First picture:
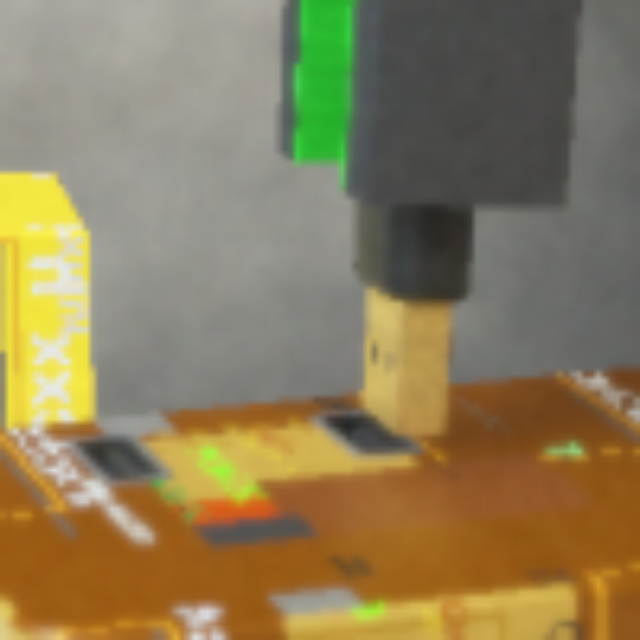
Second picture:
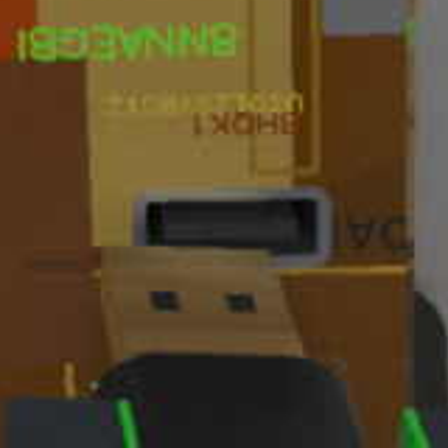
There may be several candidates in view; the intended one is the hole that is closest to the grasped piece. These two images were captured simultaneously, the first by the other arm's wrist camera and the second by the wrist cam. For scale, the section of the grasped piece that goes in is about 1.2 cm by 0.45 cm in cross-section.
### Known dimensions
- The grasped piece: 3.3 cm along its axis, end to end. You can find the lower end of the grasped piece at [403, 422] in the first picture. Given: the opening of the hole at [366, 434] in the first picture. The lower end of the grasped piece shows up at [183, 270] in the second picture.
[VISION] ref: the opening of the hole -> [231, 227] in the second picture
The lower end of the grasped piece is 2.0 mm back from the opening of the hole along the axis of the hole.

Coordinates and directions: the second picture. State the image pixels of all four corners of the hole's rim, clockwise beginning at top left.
[145, 200], [317, 198], [317, 255], [147, 257]
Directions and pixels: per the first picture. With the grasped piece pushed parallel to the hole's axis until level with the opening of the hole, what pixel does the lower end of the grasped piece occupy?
[403, 443]
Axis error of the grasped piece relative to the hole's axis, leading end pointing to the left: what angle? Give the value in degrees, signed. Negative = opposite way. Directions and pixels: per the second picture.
2.9
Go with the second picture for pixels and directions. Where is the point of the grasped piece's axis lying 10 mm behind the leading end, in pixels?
[212, 374]
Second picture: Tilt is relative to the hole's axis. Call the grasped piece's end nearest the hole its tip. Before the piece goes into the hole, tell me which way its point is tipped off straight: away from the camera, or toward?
Toward
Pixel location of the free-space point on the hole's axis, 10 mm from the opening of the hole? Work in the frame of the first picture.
[367, 325]
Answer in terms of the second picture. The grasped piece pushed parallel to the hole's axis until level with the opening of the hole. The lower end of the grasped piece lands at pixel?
[180, 253]
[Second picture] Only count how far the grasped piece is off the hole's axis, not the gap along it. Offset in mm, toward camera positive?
-1.4 mm
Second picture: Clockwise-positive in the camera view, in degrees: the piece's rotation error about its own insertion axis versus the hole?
5.8°
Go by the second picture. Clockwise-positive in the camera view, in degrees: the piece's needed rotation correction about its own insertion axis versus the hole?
-5.8°
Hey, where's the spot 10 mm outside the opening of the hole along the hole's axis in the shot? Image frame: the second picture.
[253, 319]
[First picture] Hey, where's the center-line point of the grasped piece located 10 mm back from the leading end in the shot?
[409, 310]
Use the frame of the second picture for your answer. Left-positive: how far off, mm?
4.0 mm
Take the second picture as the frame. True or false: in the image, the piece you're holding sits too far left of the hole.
True
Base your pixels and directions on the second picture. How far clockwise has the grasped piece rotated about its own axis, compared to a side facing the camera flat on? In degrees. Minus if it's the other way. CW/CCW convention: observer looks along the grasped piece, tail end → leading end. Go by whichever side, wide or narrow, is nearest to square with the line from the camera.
17.7
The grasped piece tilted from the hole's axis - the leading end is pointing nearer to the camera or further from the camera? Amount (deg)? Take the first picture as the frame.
nearer, 4.9°
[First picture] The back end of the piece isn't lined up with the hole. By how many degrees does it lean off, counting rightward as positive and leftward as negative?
+2.7°
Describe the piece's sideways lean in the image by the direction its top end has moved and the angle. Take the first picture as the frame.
Right, 2.7°
